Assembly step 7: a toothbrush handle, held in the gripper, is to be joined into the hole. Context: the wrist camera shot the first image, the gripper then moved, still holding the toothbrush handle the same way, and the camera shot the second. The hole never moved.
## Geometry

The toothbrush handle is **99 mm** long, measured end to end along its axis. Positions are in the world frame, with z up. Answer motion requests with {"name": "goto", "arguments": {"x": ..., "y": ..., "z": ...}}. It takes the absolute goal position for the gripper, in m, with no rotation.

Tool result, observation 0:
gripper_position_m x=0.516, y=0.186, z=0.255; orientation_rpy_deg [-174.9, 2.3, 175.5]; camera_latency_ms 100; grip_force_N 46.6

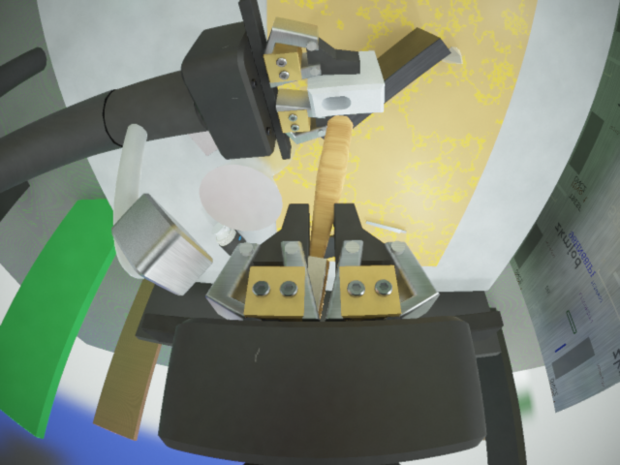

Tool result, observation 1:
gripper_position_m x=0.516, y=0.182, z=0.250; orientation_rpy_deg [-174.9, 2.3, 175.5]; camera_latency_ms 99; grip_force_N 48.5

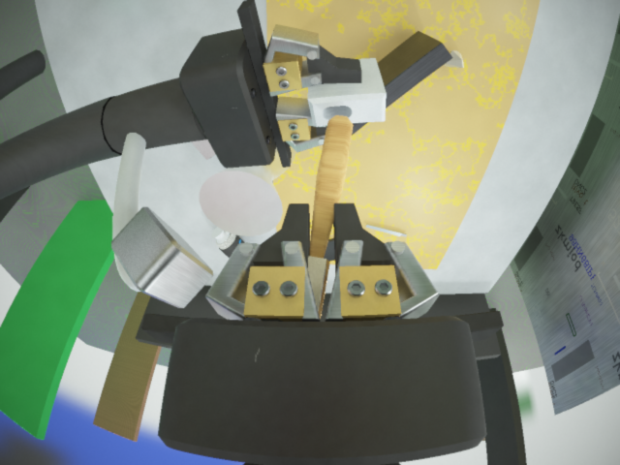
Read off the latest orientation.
[-174.9, 2.3, 175.5]
